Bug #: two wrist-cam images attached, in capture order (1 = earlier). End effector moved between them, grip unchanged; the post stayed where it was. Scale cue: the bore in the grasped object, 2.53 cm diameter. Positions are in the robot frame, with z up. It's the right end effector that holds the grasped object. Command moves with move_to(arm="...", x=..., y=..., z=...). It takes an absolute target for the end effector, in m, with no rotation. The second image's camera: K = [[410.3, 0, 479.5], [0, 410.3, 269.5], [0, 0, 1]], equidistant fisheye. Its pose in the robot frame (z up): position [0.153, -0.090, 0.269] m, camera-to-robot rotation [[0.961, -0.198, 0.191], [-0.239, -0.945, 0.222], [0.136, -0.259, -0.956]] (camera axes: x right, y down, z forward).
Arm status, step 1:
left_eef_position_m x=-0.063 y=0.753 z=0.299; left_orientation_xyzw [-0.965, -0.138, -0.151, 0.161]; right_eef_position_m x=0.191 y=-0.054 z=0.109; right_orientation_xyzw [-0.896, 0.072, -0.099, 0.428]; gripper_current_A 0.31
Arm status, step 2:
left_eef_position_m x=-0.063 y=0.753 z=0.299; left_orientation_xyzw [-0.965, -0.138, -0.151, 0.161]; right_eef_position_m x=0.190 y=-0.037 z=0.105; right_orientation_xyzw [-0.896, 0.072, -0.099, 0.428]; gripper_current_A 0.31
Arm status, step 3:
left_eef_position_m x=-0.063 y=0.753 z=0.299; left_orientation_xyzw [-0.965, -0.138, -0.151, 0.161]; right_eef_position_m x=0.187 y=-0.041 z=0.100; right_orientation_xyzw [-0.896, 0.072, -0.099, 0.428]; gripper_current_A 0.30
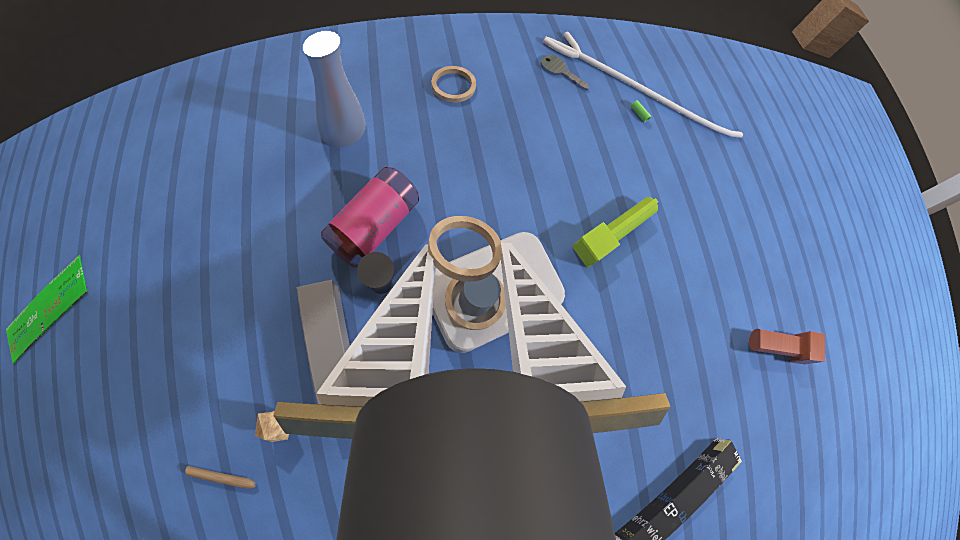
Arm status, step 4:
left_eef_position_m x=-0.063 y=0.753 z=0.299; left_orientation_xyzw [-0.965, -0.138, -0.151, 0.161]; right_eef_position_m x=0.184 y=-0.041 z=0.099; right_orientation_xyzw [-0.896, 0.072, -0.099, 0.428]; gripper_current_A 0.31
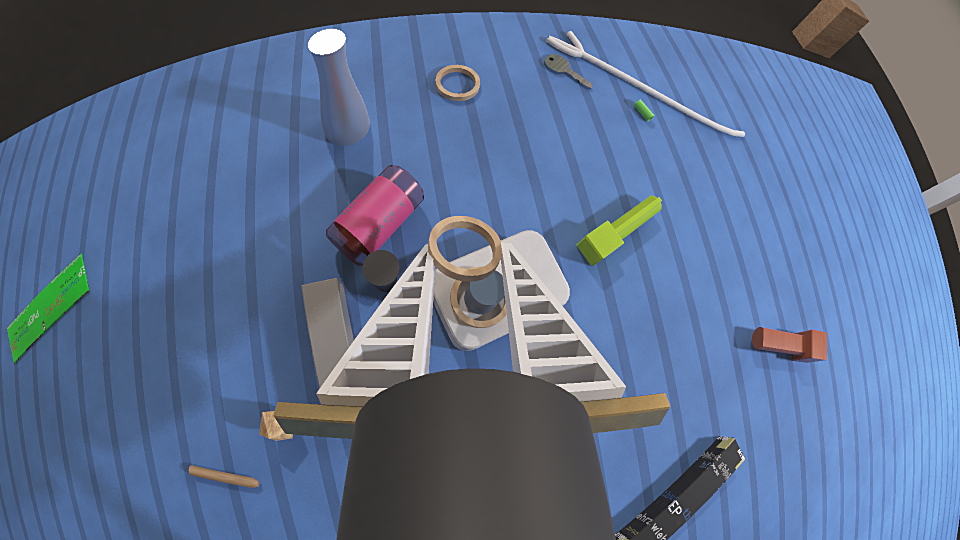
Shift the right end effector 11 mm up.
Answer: move_to(arm="right", x=0.184, y=-0.041, z=0.110)

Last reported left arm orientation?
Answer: [-0.965, -0.138, -0.151, 0.161]

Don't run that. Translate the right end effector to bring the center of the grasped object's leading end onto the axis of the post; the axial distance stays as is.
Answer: move_to(arm="right", x=0.193, y=-0.056, z=0.099)

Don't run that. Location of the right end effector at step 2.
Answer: x=0.190 y=-0.037 z=0.105
